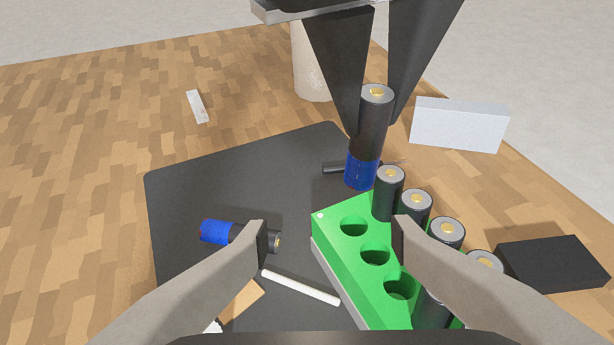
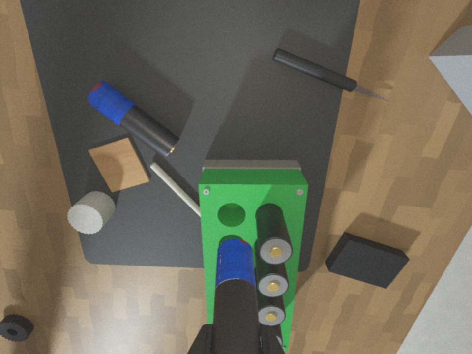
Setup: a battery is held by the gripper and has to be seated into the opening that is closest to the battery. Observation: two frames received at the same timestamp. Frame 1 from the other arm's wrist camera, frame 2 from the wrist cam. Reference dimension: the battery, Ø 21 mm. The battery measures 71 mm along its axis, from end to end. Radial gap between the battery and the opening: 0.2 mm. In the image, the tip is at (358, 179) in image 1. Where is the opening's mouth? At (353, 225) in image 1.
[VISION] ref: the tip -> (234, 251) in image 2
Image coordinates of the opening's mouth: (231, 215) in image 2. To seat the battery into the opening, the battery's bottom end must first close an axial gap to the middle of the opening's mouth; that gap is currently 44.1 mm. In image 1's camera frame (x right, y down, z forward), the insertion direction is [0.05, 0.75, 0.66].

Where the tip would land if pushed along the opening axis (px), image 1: (355, 221)
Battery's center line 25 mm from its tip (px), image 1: (364, 153)
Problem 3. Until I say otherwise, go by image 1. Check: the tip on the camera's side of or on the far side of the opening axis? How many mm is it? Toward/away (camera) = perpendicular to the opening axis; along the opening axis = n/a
4.0 mm to the far side
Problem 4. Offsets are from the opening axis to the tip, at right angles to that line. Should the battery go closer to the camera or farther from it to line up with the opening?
Closer
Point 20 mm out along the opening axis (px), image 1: (354, 207)
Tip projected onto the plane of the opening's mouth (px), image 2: (236, 212)
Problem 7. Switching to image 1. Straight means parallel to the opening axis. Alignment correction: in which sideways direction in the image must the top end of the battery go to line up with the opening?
Left
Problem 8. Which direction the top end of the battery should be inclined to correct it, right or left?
It should be inclined to the left.
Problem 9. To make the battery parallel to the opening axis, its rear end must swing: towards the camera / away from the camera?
Away
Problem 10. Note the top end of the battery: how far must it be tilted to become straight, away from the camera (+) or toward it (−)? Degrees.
4°
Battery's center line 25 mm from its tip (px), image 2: (235, 287)
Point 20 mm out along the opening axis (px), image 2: (230, 230)
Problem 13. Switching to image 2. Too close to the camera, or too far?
Too close.
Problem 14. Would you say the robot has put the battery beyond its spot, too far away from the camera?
No
